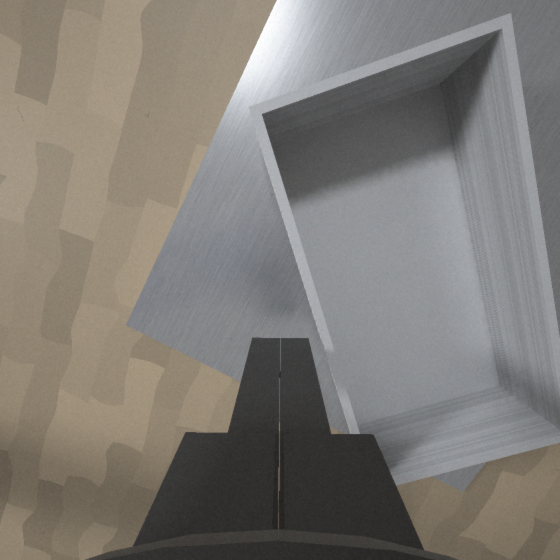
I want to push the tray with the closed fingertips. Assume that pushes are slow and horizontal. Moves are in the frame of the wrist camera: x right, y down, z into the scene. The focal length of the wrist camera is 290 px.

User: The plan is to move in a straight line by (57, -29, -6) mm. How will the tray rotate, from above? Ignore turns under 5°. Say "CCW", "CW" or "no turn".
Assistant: no turn

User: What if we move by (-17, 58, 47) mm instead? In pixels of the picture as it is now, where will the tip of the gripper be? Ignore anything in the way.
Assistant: (254, 419)
